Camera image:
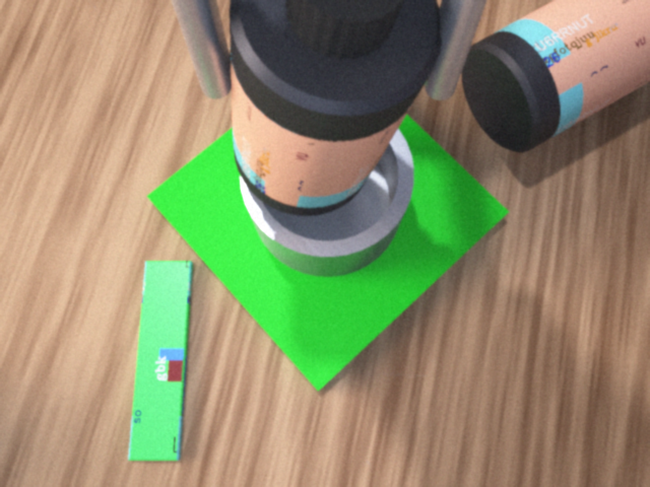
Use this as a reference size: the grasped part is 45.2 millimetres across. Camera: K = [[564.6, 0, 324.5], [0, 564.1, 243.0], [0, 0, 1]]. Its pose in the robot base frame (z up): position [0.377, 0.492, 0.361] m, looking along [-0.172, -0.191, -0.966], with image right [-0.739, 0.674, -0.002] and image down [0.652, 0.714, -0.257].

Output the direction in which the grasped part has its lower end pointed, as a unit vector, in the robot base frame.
[0.10, -0.10, -0.99]

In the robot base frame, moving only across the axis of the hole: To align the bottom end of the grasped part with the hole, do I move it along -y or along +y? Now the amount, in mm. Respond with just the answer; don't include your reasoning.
+y, 9 mm

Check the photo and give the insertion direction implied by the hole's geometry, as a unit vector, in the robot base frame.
[0.00, 0.00, -1.00]

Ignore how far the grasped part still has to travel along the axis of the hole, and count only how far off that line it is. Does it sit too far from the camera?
Yes.

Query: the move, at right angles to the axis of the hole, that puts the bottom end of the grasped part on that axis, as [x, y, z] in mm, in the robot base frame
[-2.3, 9.1, 0.0]

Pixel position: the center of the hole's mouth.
(327, 172)

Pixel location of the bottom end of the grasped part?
(303, 152)

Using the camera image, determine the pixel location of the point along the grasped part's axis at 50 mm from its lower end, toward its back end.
(325, 69)

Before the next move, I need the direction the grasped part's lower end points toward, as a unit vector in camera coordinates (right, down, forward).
[-0.14, 0.25, 0.96]

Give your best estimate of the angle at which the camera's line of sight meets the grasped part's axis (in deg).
24°

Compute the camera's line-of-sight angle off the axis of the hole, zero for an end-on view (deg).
22°

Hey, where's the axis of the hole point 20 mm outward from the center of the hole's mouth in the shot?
(327, 147)

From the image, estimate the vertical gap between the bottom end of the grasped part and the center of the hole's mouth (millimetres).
5 mm

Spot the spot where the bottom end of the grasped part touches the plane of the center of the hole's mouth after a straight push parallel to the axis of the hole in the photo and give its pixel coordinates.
(303, 158)

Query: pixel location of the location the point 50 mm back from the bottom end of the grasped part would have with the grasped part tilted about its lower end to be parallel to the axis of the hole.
(295, 66)

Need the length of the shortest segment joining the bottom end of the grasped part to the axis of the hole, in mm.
9 mm

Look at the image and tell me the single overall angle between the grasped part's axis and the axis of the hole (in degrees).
8°
